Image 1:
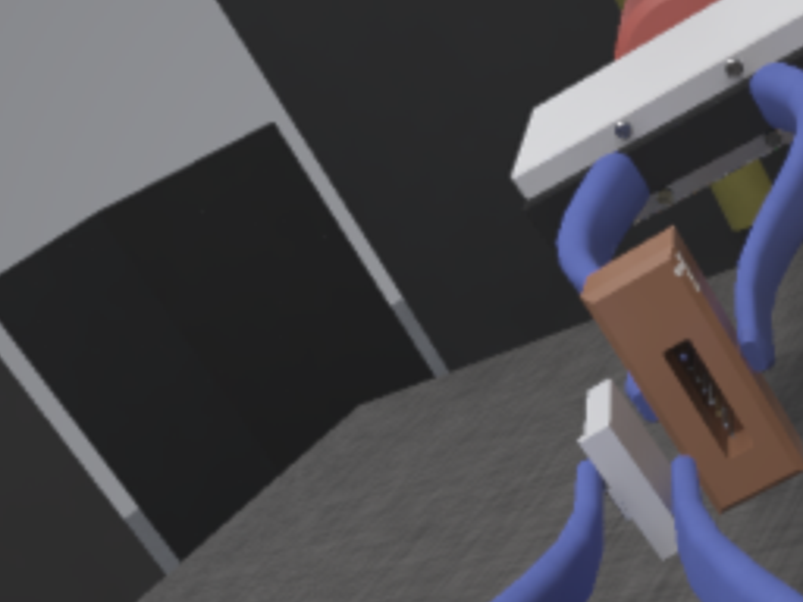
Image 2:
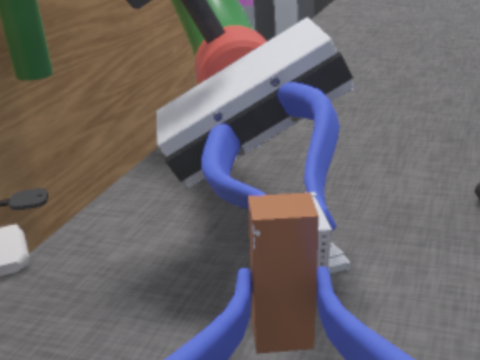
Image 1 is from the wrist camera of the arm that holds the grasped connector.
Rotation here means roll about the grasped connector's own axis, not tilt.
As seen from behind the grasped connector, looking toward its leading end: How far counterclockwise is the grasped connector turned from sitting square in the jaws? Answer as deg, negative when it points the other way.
30
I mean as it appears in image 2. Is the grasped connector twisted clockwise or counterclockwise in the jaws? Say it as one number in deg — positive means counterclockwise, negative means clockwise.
-30
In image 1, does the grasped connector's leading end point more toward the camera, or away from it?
away
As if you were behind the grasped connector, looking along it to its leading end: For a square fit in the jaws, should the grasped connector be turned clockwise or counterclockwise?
clockwise
